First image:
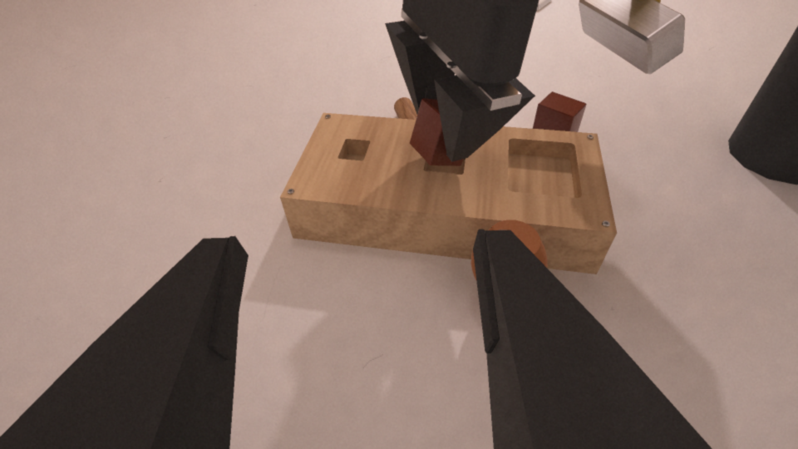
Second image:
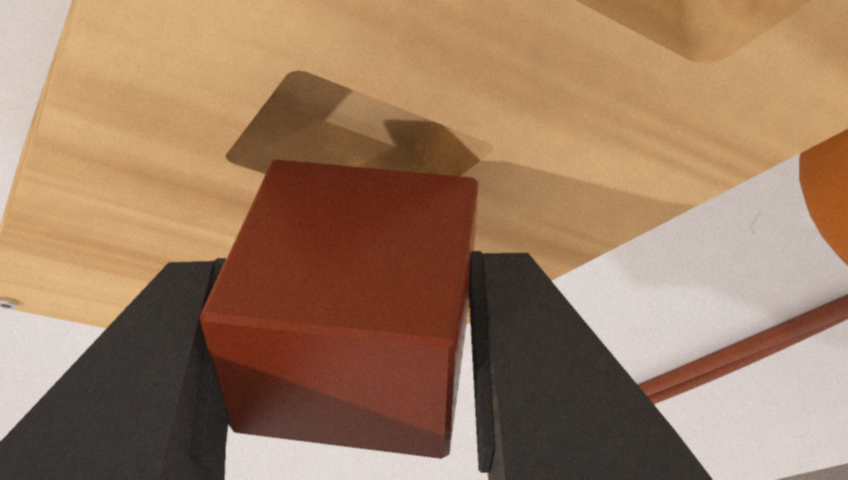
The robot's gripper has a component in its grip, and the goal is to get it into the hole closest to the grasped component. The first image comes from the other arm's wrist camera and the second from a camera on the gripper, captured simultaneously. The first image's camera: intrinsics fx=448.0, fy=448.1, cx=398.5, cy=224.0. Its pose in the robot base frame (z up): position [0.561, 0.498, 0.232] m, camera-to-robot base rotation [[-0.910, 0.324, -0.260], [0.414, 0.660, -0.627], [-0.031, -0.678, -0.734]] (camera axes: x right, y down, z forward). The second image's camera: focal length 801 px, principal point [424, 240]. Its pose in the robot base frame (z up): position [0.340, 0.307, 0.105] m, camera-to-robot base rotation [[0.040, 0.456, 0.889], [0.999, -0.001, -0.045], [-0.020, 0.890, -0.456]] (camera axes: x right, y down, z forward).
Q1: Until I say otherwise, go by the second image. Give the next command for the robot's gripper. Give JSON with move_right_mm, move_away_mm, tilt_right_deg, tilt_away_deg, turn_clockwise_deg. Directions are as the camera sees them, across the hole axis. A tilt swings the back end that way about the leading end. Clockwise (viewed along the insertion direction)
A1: {"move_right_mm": -3.5, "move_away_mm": -9.5, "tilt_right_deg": 9, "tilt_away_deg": 20, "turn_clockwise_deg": 33}
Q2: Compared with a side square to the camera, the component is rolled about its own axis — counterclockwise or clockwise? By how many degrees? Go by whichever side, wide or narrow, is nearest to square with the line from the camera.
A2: 13.0° counterclockwise
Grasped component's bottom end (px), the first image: [434, 154]
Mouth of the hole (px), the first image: [445, 157]
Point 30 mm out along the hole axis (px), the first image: [448, 119]
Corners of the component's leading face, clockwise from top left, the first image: [410, 144], [438, 145], [460, 166], [429, 165]
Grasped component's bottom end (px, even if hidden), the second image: [376, 228]
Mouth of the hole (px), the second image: [357, 153]
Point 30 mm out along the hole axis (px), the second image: [344, 346]
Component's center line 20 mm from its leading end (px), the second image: [350, 324]
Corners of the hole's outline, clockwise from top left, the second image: [292, 66], [498, 146], [405, 218], [221, 160]
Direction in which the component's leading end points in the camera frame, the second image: [0.14, -0.67, 0.73]
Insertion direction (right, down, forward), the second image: [0.02, -0.89, 0.46]
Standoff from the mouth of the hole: 7 mm
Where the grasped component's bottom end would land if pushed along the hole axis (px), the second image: [378, 187]
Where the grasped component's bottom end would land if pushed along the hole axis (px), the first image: [434, 163]
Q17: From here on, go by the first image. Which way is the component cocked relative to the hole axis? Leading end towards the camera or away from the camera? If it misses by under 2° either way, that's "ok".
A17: Towards
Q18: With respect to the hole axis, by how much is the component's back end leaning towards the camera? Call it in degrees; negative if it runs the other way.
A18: -15.8
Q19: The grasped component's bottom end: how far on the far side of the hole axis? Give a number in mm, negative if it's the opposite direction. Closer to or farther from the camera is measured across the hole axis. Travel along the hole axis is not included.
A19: -7
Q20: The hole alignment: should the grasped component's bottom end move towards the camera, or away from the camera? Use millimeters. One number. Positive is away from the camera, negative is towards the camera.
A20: 7
